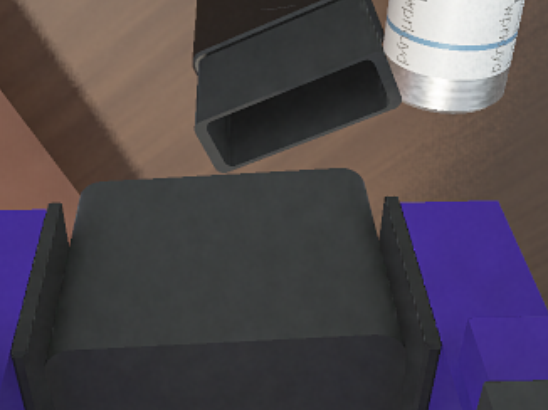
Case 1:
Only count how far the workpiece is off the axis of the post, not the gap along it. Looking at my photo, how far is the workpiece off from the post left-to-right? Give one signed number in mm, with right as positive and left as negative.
-12.3 mm
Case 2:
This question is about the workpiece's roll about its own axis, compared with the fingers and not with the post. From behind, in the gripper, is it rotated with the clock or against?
against
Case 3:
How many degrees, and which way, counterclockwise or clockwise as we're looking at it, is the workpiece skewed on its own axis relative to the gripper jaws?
3 degrees counterclockwise
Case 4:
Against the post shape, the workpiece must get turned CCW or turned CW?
CCW
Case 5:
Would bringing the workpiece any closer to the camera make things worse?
Yes
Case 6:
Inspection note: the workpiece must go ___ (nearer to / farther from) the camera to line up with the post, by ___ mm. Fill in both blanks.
Farther from, 2.6 mm
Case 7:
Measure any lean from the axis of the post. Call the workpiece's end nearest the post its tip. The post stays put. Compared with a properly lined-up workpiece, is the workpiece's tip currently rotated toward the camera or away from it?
The tip is rotated 3° toward the camera.
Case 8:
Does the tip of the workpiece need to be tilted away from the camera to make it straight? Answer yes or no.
yes
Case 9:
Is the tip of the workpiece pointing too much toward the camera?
Yes
